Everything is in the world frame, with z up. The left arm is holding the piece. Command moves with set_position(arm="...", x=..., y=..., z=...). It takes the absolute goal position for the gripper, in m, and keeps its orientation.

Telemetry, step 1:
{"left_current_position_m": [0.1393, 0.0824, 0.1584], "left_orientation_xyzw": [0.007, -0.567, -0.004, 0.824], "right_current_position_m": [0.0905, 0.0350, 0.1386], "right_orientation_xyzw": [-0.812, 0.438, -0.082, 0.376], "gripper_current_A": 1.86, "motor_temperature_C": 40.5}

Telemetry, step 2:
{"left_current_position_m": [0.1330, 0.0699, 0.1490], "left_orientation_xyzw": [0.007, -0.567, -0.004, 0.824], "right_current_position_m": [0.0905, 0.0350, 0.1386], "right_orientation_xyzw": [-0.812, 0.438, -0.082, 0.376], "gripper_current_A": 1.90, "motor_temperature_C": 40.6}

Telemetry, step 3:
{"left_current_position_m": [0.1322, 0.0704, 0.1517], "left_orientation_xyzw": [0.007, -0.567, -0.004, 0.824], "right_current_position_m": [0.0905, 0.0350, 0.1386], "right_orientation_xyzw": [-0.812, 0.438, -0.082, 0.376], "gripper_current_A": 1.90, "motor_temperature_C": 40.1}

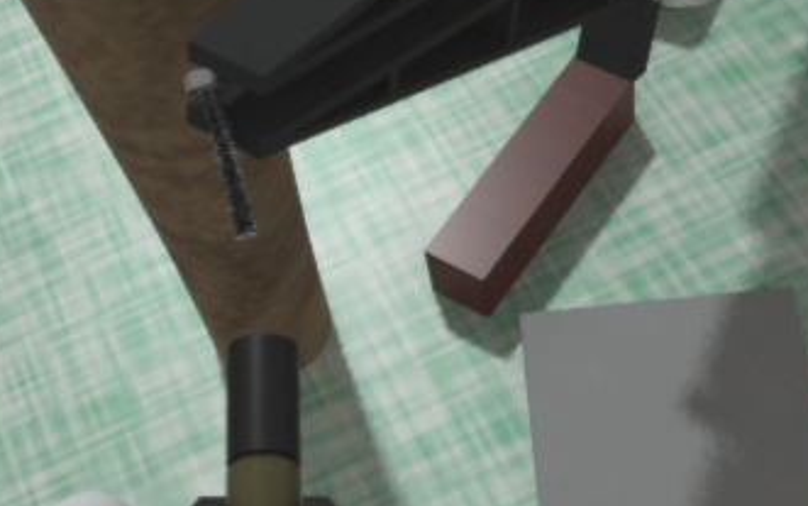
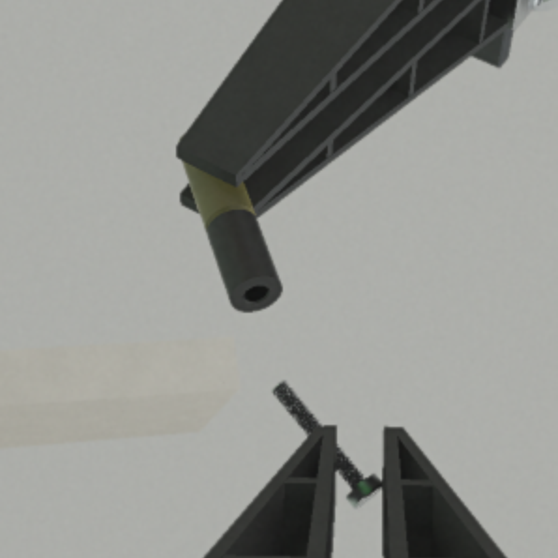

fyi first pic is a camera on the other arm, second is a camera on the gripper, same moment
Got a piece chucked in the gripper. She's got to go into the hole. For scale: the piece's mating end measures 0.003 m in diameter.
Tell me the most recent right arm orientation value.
[-0.812, 0.438, -0.082, 0.376]

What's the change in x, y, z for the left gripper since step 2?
[-0.0008, 0.0005, 0.0027]

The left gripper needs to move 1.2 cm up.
set_position(arm="left", x=0.1322, y=0.0704, z=0.1637)
